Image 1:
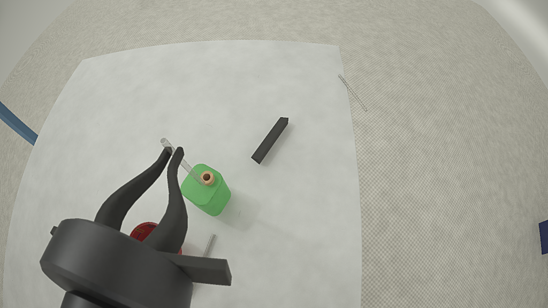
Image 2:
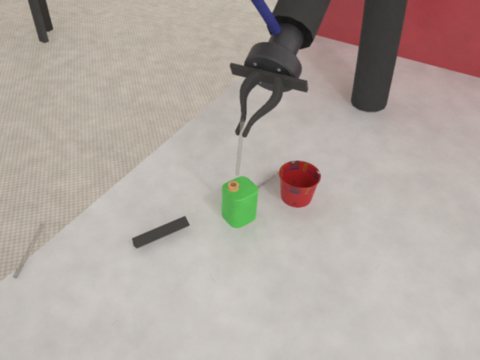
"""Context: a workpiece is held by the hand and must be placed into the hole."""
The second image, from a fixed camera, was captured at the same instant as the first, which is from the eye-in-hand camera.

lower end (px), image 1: (202, 183)
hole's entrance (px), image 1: (206, 177)
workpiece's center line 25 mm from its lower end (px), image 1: (194, 174)
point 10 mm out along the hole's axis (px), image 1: (204, 173)
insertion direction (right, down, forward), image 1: [-0.01, 0.45, 0.89]
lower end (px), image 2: (237, 174)
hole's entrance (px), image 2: (233, 184)
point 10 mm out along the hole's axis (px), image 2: (233, 179)
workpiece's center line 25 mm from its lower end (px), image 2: (238, 160)
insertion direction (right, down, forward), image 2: [-0.03, 0.74, 0.67]
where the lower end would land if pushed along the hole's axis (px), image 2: (236, 179)
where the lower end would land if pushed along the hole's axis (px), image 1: (205, 186)
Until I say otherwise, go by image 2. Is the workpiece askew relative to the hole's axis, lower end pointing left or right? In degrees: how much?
2.6° left
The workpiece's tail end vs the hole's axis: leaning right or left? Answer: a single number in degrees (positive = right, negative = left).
2.6
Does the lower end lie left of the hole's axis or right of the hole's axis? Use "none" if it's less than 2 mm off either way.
right
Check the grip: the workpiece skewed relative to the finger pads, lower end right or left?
left
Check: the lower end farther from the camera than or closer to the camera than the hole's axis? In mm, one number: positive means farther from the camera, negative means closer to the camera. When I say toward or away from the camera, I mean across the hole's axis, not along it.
10
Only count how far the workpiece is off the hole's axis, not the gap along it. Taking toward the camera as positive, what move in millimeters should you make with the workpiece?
10 mm
